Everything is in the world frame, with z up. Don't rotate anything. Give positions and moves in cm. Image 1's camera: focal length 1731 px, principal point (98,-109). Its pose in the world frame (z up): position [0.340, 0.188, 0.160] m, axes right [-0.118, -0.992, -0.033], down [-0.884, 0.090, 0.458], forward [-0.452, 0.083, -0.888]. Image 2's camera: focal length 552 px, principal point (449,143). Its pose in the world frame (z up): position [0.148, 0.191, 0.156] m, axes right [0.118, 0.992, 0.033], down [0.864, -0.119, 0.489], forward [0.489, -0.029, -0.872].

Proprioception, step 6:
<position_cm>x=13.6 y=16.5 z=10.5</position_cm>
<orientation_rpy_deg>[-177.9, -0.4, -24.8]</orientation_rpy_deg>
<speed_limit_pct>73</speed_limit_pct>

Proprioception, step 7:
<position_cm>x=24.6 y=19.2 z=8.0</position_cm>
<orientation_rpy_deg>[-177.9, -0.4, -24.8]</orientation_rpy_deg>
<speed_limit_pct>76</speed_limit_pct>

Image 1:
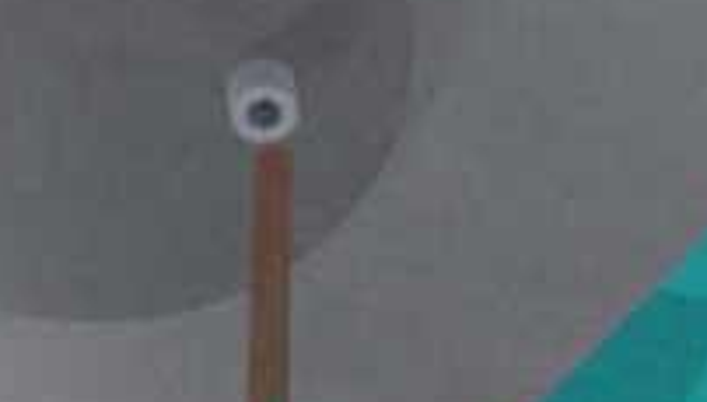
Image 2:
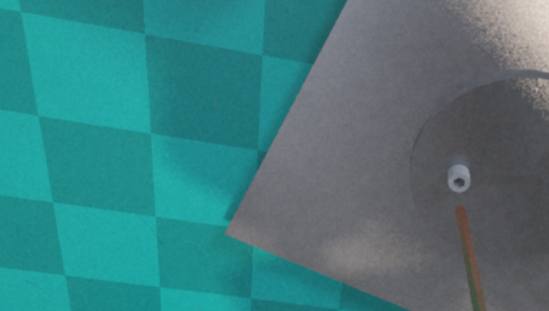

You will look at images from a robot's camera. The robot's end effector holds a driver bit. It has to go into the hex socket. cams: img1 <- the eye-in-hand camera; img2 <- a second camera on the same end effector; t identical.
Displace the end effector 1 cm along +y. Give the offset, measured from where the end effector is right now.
x=0.0 y=1.0 z=0.0
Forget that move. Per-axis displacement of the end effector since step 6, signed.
x=11.0 y=2.7 z=-2.5
